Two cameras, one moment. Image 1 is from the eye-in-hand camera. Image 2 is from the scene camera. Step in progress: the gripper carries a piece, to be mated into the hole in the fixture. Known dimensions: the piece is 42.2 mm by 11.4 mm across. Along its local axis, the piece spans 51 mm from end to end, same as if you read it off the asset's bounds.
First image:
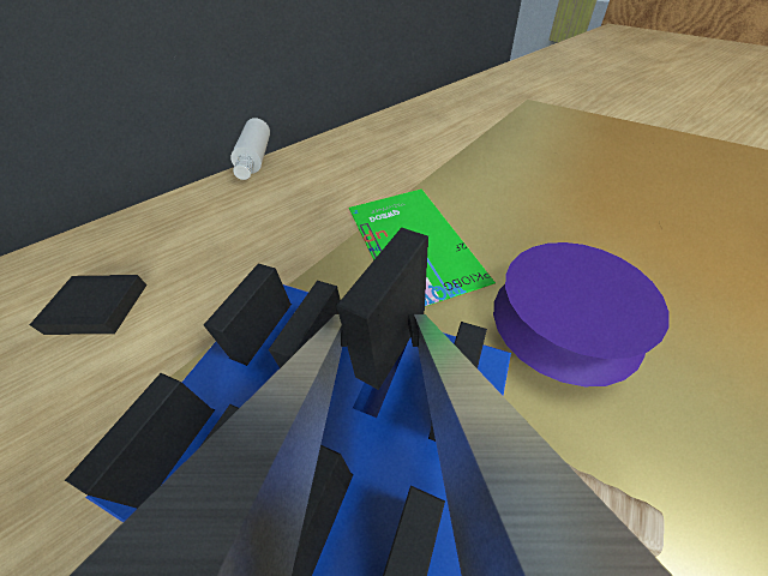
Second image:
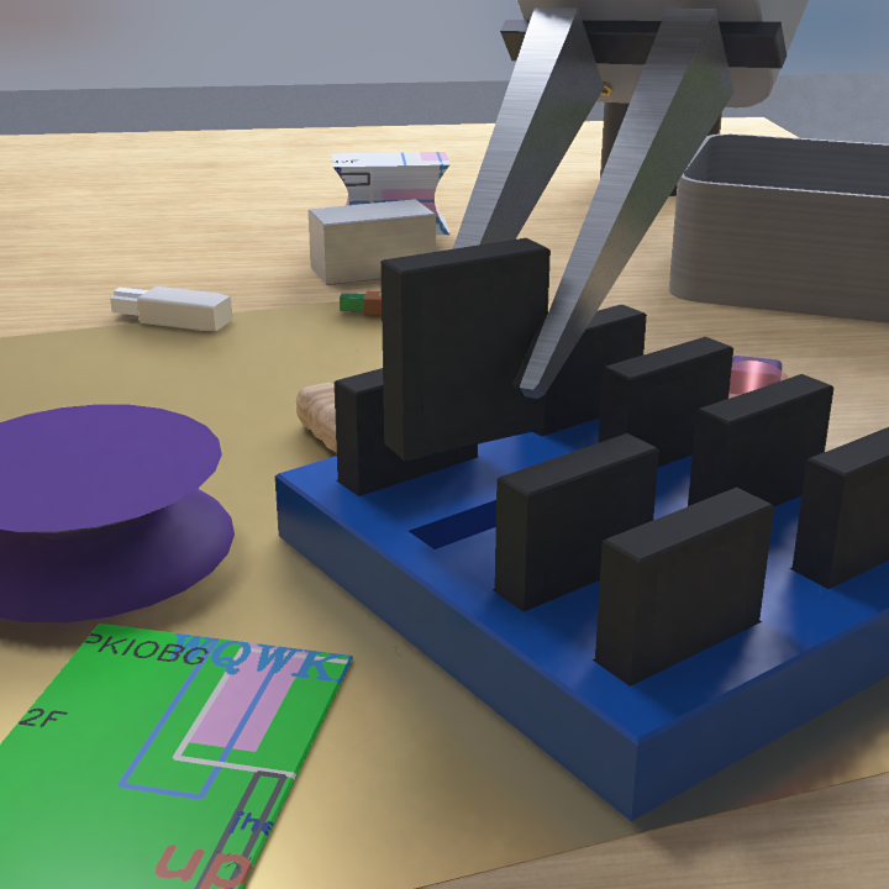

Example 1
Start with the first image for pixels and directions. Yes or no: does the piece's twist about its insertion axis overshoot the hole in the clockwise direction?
Yes
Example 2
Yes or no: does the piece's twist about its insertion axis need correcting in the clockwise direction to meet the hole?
No
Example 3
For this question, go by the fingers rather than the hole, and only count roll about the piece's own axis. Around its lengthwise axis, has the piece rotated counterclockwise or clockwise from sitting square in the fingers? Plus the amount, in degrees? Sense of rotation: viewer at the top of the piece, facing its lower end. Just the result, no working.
Clockwise, 31°
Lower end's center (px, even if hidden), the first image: (392, 345)
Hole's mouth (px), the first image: (382, 372)
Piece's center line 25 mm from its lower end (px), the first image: (389, 312)
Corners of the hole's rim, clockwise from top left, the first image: (386, 333), (408, 340), (376, 418), (352, 408)
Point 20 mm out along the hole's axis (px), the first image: (379, 352)
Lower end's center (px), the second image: (465, 437)
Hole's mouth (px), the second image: (485, 517)
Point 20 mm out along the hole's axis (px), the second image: (486, 451)
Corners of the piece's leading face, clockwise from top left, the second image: (387, 445), (521, 415), (540, 429), (404, 461)
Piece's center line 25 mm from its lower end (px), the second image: (465, 350)
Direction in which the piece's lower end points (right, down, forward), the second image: [0.00, 0.90, 0.43]
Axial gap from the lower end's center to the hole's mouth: 23.2 mm
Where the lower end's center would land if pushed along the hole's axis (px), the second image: (464, 513)
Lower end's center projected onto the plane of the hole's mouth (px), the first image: (393, 369)
